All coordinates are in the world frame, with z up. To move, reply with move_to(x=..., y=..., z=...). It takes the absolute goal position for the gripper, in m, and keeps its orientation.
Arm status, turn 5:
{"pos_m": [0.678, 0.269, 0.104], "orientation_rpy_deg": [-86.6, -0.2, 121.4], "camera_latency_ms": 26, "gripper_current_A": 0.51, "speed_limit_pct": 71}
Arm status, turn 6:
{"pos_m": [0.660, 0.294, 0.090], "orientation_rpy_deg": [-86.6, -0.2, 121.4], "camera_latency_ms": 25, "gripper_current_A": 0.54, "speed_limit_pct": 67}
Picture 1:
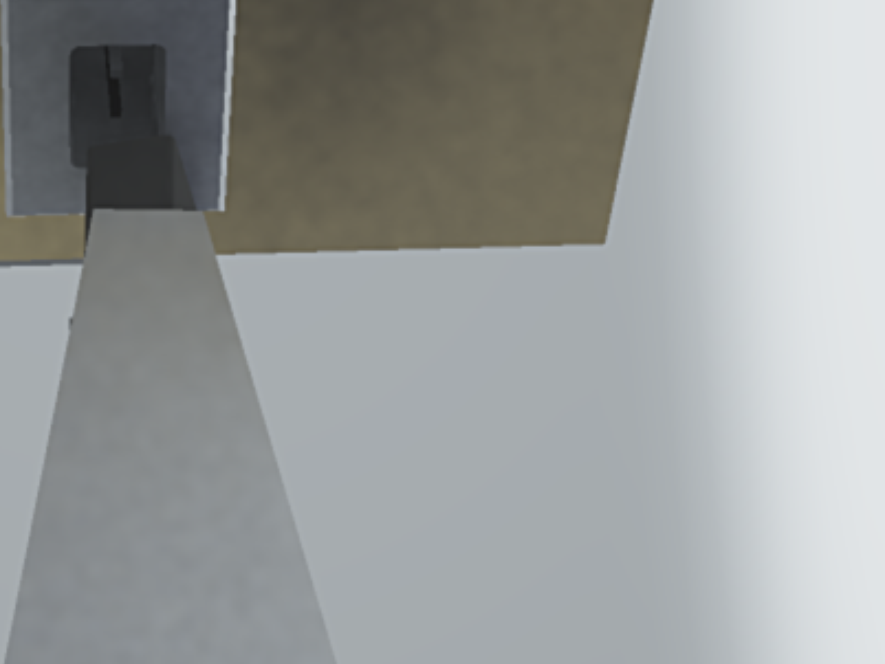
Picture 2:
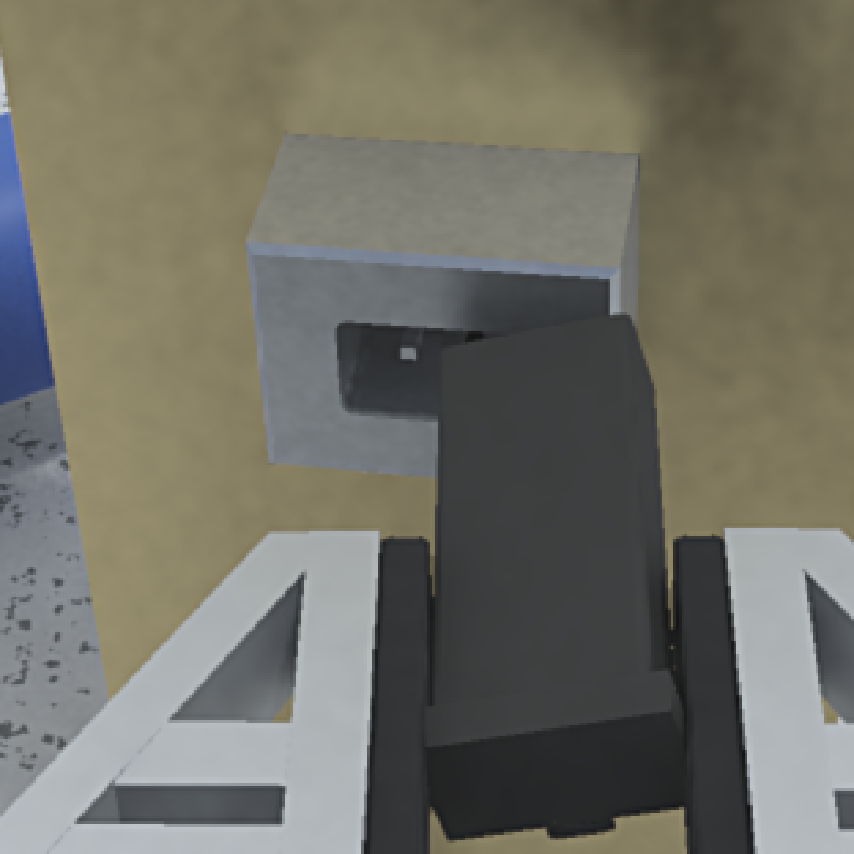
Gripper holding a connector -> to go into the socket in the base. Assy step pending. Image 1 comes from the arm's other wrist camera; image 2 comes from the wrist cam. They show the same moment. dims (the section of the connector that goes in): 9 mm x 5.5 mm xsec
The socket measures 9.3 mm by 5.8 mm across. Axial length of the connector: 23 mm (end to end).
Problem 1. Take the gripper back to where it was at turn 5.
move_to(x=0.678, y=0.269, z=0.104)
